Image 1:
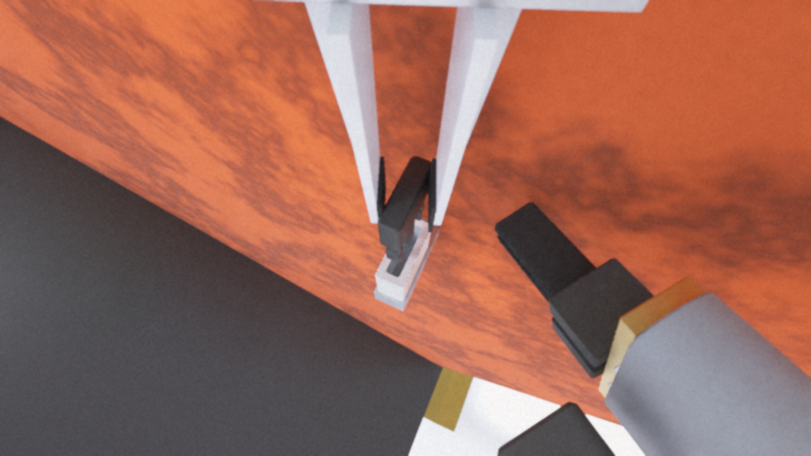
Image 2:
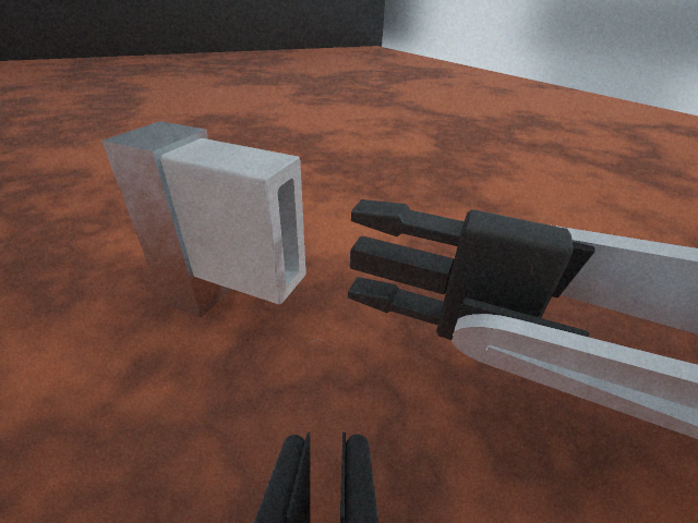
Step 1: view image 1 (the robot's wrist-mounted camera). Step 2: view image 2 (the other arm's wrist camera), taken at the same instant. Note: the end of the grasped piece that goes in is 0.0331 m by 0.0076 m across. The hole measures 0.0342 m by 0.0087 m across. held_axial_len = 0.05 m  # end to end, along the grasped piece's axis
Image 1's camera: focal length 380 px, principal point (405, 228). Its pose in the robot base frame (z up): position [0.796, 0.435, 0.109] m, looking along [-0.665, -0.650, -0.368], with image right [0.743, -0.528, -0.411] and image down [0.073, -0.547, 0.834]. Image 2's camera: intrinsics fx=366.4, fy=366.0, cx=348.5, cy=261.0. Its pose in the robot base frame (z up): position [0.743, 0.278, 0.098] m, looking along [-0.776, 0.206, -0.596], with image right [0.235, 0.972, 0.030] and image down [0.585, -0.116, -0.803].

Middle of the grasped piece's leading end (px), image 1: (404, 236)
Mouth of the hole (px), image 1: (404, 249)
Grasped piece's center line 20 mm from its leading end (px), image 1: (405, 220)
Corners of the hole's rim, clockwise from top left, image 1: (409, 222), (422, 227), (398, 278), (385, 272)
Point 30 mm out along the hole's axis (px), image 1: (405, 229)
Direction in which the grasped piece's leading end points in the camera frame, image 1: [-0.01, 0.40, 0.92]
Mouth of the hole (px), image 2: (289, 235)
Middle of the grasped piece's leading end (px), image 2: (354, 251)
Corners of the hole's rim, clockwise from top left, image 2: (277, 188), (293, 176), (299, 271), (286, 287)
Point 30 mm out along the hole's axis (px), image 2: (384, 260)
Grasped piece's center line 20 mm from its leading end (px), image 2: (424, 269)
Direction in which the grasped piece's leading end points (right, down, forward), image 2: [-0.92, -0.25, 0.29]
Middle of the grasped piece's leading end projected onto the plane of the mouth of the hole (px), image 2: (289, 234)
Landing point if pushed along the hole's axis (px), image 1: (404, 250)

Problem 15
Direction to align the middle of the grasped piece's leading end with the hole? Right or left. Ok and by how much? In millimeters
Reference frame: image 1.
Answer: 0.0 mm

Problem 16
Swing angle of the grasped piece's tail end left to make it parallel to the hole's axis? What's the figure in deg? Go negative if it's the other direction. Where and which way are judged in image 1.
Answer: 0

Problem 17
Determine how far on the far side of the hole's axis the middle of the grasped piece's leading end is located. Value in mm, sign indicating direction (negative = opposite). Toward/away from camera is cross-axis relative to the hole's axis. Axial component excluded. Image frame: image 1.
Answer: -0.5

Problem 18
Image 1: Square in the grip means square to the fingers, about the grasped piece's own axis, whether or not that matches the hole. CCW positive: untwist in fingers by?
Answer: +23°

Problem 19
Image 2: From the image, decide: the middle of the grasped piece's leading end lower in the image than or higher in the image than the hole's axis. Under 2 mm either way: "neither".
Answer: neither
